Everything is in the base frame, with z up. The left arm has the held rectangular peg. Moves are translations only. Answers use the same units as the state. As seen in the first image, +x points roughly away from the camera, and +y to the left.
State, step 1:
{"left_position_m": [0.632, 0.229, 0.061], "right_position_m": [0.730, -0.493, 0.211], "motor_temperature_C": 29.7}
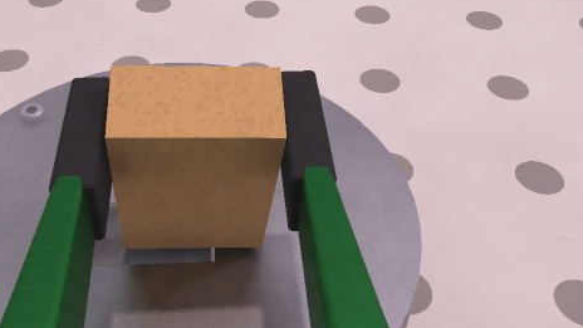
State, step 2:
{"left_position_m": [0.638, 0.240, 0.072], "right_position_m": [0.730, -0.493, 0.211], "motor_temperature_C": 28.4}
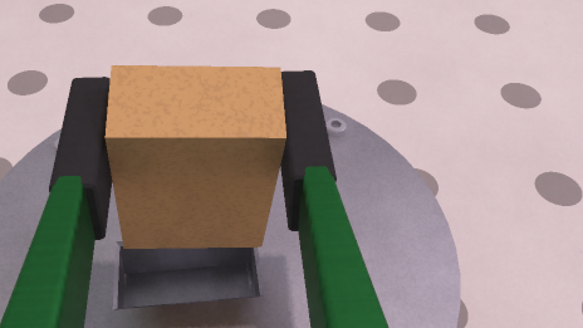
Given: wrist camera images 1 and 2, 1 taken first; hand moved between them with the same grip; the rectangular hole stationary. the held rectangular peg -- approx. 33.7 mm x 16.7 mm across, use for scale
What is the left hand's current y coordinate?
0.240
